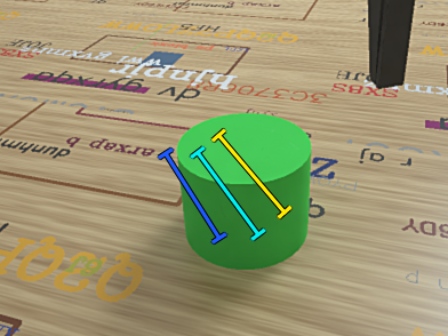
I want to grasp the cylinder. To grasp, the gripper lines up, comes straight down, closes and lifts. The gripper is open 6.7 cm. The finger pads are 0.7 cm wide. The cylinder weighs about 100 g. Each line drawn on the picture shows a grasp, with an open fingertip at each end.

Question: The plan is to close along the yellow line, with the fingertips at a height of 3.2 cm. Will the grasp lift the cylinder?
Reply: Yes
